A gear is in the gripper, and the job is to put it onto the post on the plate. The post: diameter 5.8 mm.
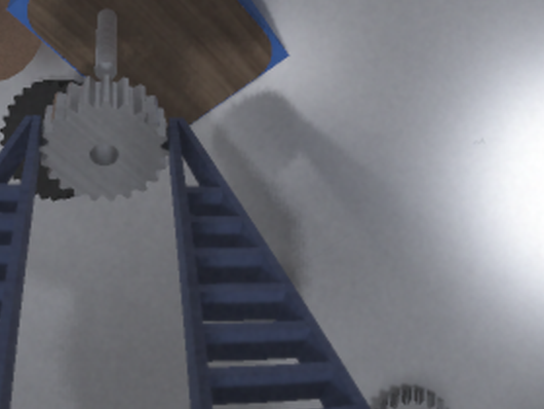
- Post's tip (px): (105,71)
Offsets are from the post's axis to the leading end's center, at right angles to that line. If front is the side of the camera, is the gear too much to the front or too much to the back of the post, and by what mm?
Too much to the back, 1.4 mm.
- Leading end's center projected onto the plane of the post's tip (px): (105,75)
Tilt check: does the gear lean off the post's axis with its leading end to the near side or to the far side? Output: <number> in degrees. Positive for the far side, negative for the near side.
-0.4
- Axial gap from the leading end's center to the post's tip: 22.4 mm
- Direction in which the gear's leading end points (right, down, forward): [-0.01, -0.63, 0.77]
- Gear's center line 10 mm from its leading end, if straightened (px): (104,153)
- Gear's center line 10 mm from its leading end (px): (104,153)
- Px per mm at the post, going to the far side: 3.2
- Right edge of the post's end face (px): (116,71)
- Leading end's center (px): (104,126)
